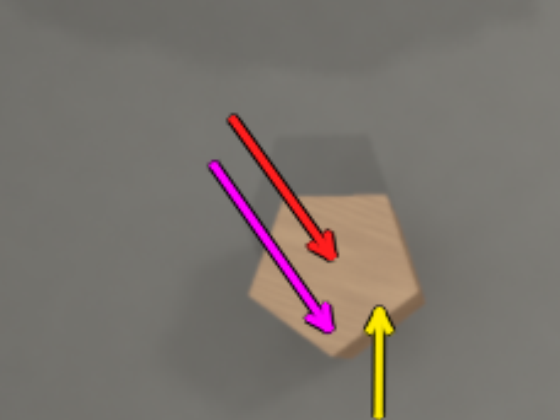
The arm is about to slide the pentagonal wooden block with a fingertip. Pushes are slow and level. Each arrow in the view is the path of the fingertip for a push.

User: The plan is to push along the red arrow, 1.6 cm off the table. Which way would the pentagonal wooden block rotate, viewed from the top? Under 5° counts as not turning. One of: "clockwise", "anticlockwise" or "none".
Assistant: none

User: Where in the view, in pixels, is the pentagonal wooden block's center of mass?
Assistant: (344, 274)

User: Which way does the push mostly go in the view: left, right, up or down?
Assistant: down

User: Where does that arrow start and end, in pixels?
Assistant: From (232, 118) to (331, 255)
